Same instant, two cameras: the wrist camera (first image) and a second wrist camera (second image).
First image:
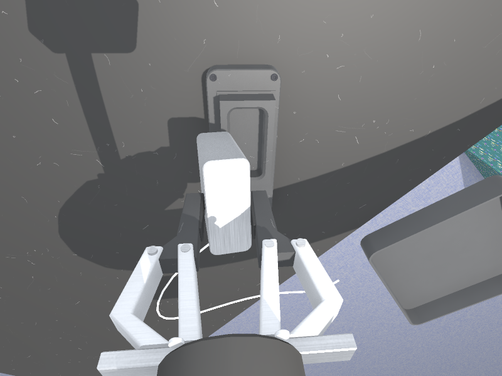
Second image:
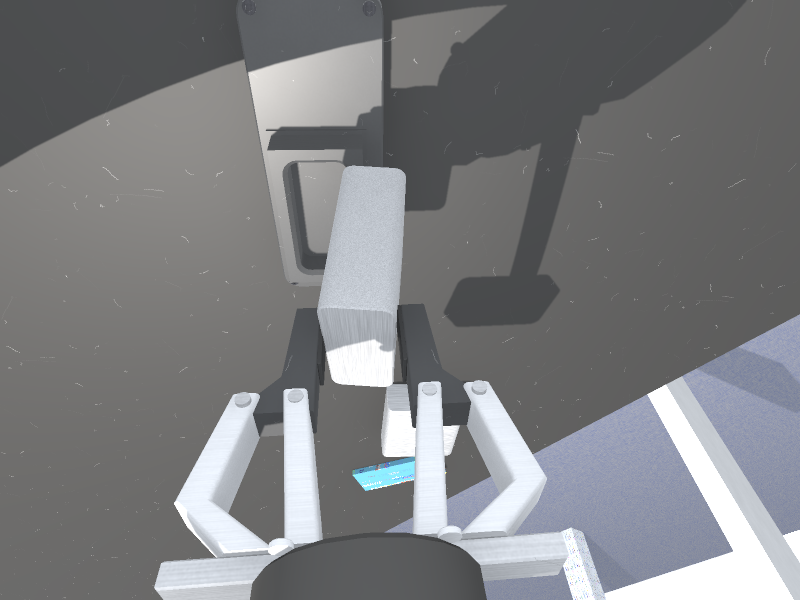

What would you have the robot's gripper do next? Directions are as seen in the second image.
Swing the gripped piece's rear end 7° right and 13° towards the camera, pivoting on its leading end. Shift the gripped piece 23.8 mm left and 12.5 mm away from the camera. Then slide it straight in.
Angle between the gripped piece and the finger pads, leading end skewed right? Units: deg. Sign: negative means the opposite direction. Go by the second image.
+8
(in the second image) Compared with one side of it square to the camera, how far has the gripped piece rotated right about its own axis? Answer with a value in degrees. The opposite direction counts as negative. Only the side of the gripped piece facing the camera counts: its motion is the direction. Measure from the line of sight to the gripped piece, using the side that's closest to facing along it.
-6
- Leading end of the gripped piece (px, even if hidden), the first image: [216, 170]
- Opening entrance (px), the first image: [247, 146]
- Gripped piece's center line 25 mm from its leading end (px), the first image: [220, 182]
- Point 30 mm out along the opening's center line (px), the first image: [250, 167]
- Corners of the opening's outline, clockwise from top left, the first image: [229, 110], [266, 109], [262, 178], [231, 179]
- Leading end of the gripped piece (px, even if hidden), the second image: [375, 219]
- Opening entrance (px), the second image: [322, 223]
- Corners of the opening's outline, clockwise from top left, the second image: [285, 164], [347, 164], [353, 271], [301, 272]
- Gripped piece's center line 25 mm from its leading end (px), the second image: [370, 264]
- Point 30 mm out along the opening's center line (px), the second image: [319, 263]
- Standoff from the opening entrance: 14.7 mm
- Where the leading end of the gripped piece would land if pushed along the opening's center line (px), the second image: [374, 200]
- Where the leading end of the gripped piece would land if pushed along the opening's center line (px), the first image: [216, 160]
